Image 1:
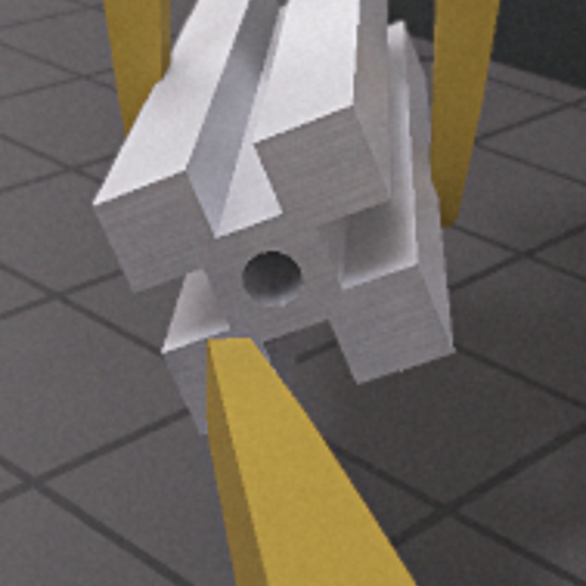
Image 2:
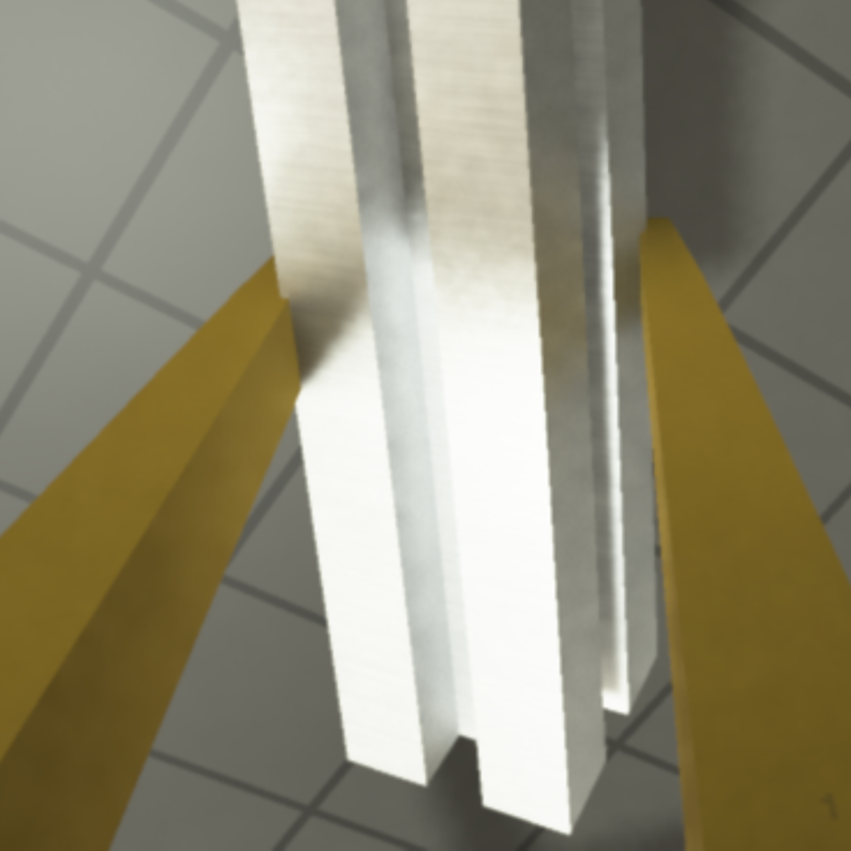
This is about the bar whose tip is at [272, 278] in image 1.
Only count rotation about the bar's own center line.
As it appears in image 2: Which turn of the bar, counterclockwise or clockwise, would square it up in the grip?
counterclockwise
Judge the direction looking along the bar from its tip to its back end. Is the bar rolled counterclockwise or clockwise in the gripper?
counterclockwise
